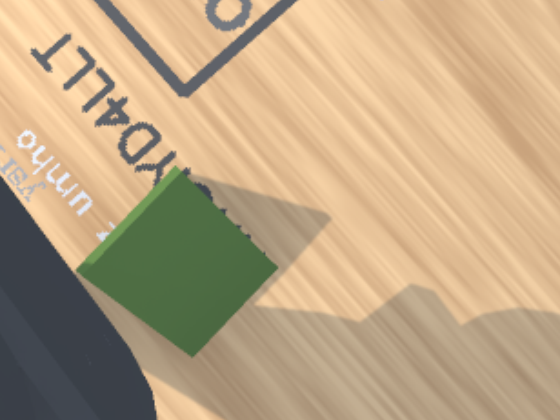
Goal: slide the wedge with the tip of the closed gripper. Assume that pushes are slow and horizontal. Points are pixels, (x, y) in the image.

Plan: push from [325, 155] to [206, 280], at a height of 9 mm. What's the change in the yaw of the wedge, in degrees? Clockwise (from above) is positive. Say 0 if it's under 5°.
33
